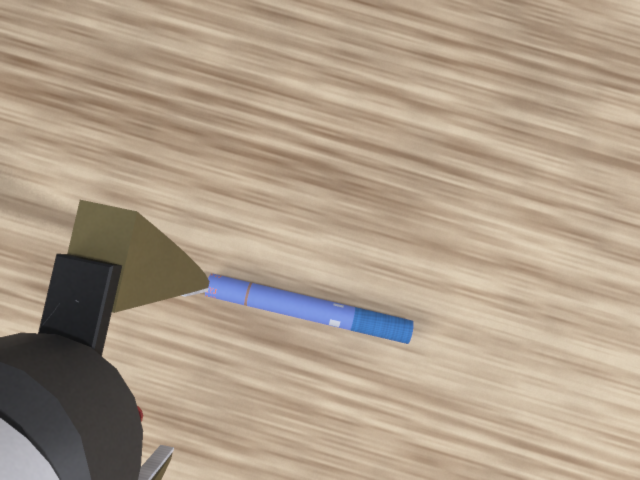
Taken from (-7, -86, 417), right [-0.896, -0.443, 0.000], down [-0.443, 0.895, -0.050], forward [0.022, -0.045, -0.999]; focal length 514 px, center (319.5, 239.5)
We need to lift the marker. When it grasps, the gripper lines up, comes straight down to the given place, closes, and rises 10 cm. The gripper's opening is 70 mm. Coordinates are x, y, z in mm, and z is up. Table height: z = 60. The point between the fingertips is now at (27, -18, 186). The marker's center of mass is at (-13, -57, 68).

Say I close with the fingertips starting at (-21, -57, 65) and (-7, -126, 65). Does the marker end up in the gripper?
No.
